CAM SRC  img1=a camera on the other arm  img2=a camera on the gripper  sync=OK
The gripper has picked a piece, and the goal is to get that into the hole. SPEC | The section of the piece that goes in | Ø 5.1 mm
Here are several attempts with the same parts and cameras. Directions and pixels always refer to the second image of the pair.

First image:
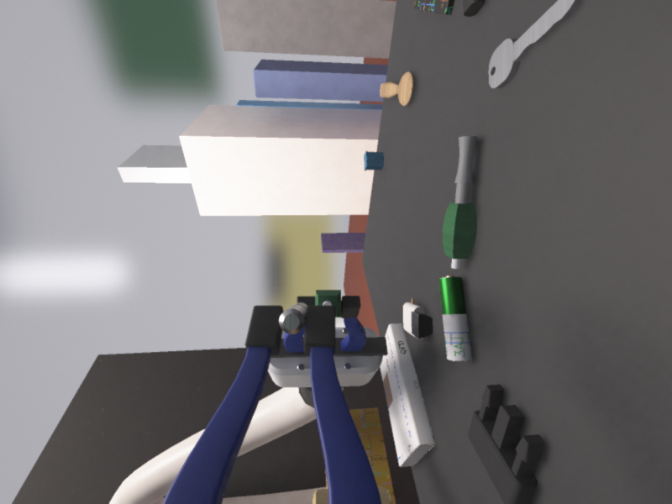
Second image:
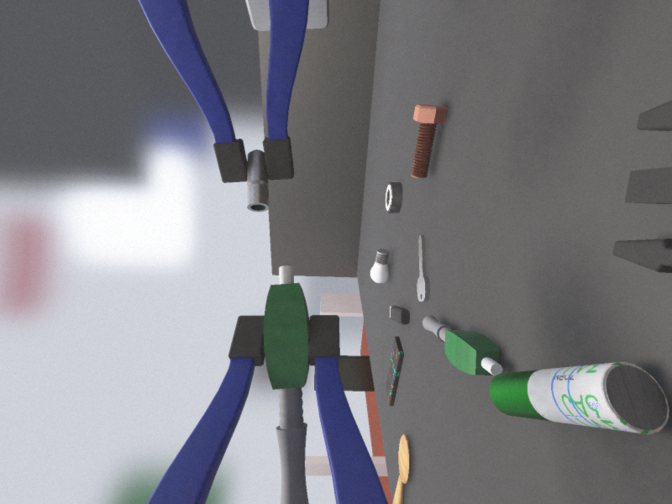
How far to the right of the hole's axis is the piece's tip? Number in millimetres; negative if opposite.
9.8
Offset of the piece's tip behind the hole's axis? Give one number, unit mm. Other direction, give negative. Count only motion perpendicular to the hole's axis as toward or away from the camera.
-2.1
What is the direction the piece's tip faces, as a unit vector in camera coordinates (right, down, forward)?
[-0.08, -0.96, 0.28]

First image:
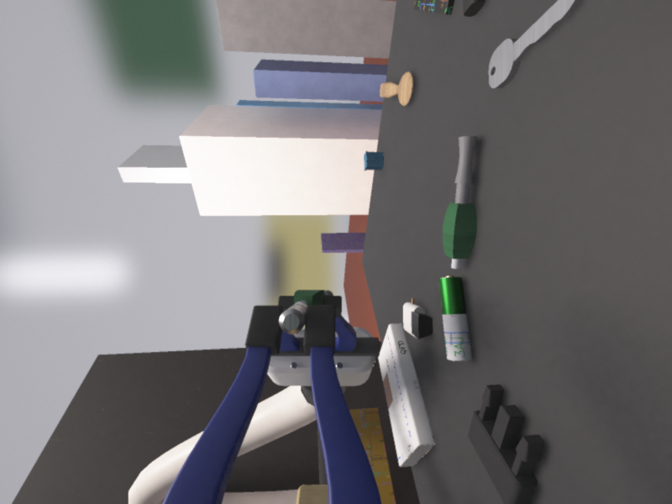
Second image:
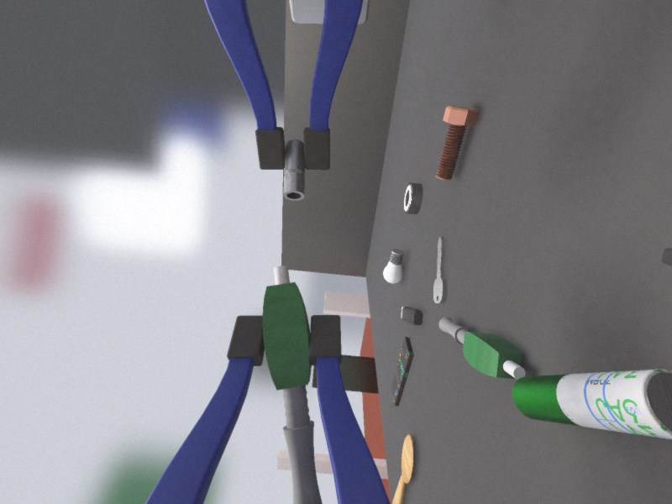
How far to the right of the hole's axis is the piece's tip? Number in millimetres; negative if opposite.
-3.8
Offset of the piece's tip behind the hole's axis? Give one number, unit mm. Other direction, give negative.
0.0
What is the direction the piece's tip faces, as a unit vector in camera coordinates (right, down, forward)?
[-0.16, -0.95, 0.28]

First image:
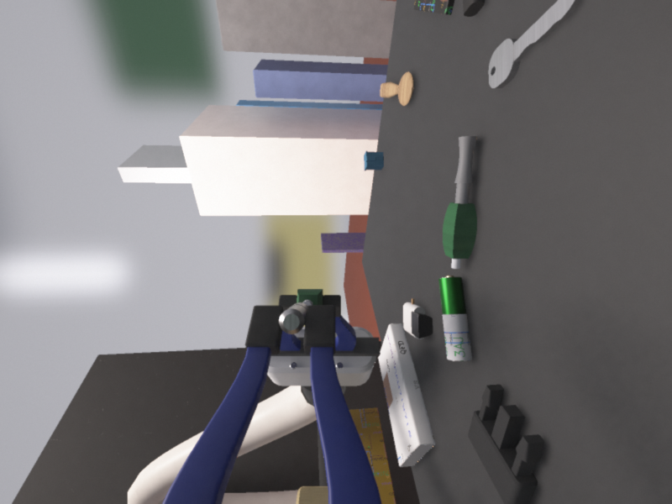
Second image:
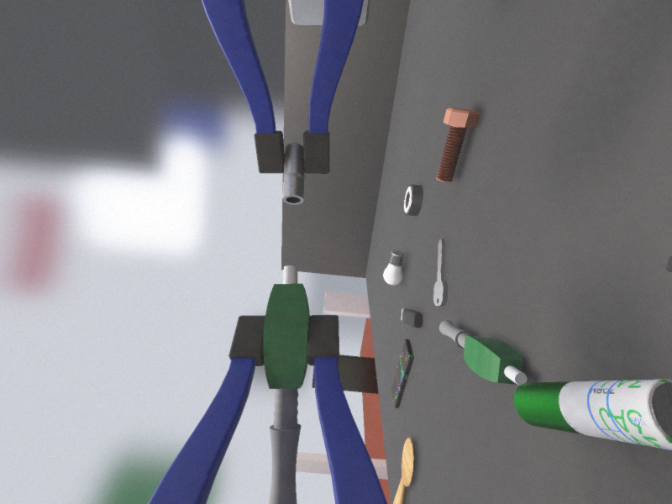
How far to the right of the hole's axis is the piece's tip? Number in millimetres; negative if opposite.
0.0
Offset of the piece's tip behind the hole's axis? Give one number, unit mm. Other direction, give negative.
0.0
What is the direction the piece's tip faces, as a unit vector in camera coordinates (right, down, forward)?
[-0.01, -0.96, 0.28]

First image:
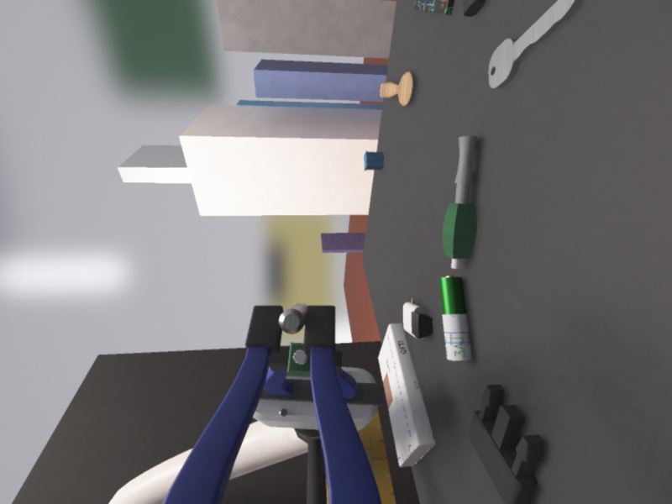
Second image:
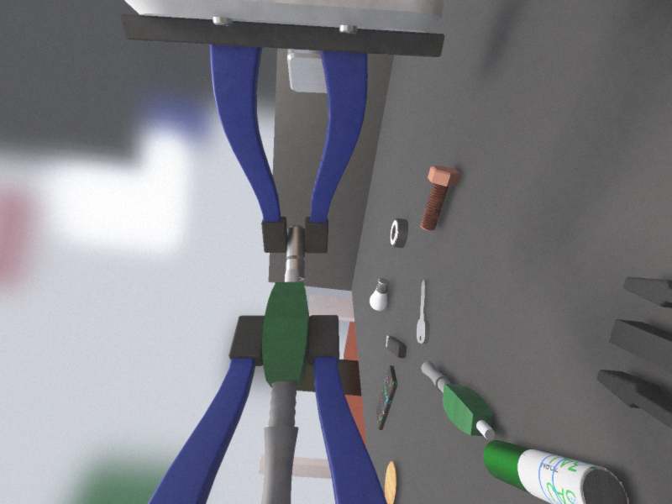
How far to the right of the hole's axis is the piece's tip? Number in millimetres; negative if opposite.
-1.2
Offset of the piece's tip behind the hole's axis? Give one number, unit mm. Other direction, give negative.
-17.1
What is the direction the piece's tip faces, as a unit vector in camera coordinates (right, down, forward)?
[-0.02, -0.82, 0.57]
